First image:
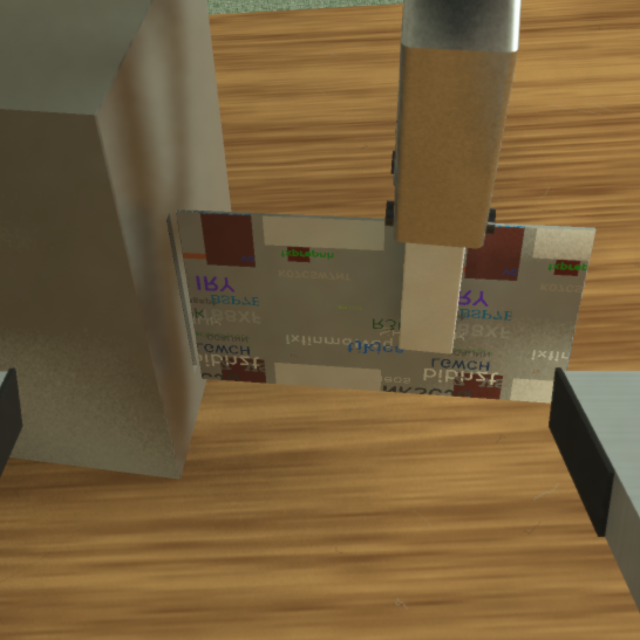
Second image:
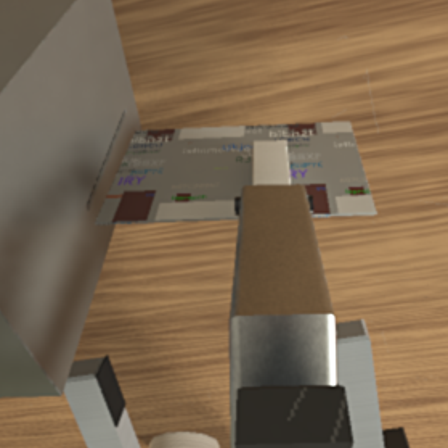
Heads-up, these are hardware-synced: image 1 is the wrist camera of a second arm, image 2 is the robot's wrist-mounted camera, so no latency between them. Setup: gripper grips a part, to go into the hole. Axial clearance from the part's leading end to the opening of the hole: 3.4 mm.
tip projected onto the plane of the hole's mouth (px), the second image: (108, 171)

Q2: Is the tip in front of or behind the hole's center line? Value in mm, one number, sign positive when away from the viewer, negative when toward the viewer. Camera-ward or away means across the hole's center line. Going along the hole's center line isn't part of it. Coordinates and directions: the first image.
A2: -6.7
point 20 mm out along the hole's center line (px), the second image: (165, 152)
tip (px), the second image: (118, 171)

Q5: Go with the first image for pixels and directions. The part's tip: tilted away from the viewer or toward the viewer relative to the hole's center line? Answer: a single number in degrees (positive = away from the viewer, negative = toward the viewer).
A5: -0.8
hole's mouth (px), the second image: (109, 153)
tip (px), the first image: (190, 300)
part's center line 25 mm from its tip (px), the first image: (297, 306)
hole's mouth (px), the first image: (183, 299)
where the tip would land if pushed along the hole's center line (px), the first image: (176, 299)
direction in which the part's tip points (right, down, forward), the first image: [-0.99, -0.04, 0.14]
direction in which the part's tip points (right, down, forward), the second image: [-1.00, 0.04, 0.03]
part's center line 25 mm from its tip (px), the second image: (188, 168)

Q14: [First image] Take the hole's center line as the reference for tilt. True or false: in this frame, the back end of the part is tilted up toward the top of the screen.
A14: True

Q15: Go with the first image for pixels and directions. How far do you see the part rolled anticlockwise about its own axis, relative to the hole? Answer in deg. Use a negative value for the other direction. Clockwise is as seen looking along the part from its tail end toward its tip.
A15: -4.5
